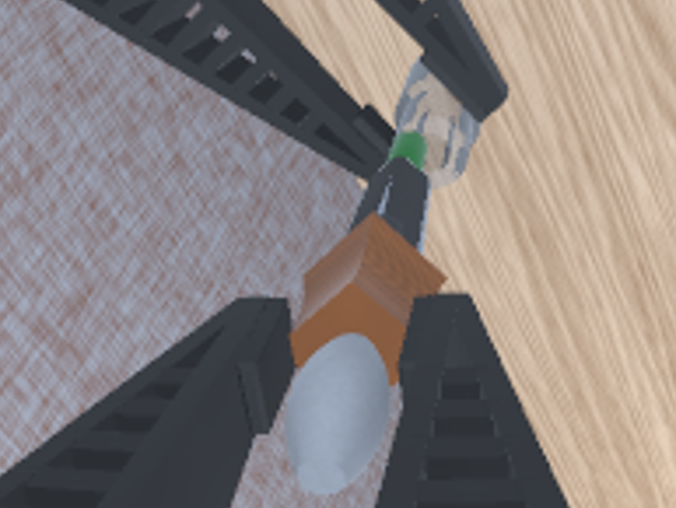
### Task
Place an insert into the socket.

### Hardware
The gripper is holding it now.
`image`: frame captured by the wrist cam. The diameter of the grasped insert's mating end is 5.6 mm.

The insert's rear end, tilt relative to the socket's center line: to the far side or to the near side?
Far side
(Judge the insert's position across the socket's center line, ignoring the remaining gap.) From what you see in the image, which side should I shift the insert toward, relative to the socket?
The right
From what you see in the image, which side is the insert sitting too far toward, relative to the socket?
The left
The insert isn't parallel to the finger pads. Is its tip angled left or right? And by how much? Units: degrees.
0 degrees
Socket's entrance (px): (430, 153)
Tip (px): (410, 146)
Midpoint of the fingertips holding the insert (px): (355, 329)
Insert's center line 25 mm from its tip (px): (389, 222)
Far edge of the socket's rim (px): (425, 171)
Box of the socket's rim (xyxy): [410, 134, 449, 171]
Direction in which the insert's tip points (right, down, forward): [0.03, -0.44, 0.90]
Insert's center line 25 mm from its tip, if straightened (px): (391, 210)
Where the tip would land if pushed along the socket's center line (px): (410, 145)
